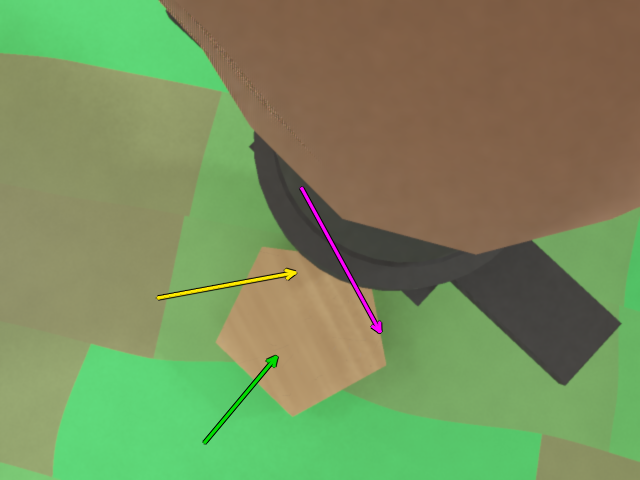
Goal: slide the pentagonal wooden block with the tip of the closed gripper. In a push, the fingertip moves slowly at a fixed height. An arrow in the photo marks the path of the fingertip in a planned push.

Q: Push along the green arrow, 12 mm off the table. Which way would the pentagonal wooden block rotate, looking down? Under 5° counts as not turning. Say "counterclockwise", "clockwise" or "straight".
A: straight
